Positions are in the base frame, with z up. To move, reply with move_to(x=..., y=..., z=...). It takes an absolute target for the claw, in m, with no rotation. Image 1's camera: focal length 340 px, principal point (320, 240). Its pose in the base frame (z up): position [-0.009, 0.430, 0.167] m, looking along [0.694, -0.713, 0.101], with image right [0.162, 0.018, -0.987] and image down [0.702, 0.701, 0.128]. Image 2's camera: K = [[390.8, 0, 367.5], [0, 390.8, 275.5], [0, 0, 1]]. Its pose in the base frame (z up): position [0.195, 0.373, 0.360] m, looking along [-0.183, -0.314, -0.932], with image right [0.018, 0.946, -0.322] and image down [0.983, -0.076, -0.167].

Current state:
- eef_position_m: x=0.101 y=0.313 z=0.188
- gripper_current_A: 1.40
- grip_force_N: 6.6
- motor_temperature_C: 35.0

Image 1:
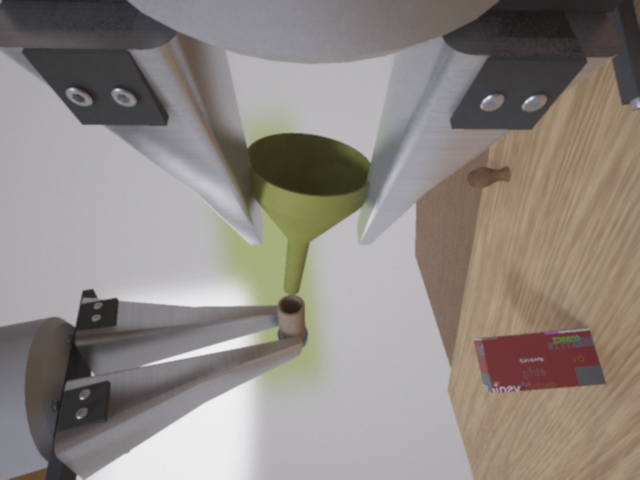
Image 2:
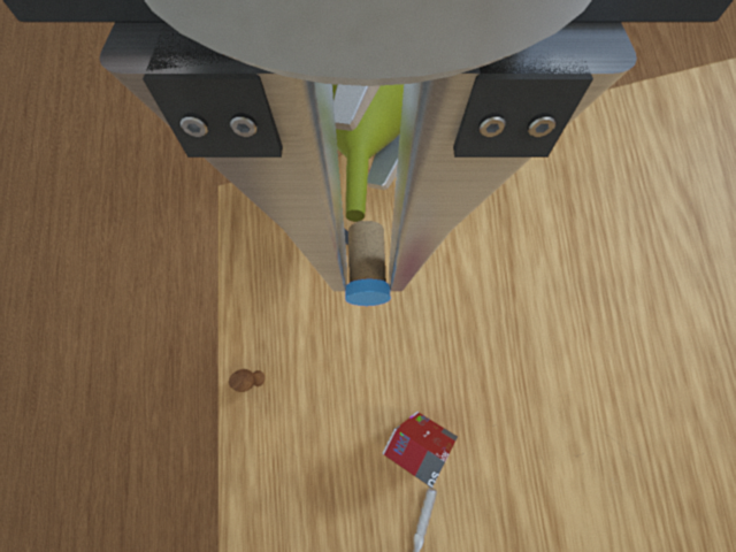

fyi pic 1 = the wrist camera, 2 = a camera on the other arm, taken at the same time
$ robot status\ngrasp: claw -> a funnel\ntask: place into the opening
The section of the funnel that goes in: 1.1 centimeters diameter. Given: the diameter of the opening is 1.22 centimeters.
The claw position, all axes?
x=0.101 y=0.313 z=0.188

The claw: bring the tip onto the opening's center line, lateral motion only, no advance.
move_to(x=0.101, y=0.318, z=0.188)

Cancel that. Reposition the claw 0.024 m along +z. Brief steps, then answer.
Now at x=0.101 y=0.313 z=0.188
Move by x=0.000 y=0.000 z=0.024
x: 0.101 + 0.000 = 0.101
y: 0.313 + 0.000 = 0.313
z: 0.188 + 0.024 = 0.212
Final answer: move_to(x=0.101, y=0.313, z=0.212)
